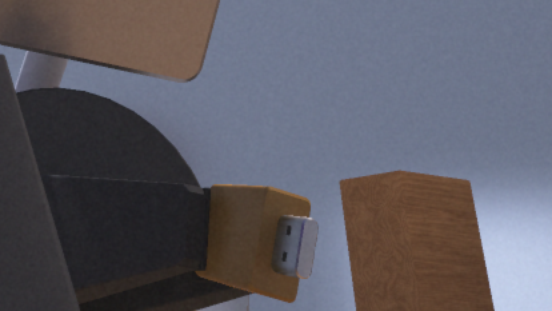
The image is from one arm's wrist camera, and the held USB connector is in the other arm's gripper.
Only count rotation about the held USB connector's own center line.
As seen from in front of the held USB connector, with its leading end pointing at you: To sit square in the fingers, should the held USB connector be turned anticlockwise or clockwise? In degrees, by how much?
5.1 deg anticlockwise

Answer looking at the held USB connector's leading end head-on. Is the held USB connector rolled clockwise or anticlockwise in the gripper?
clockwise

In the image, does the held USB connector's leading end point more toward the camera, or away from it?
toward
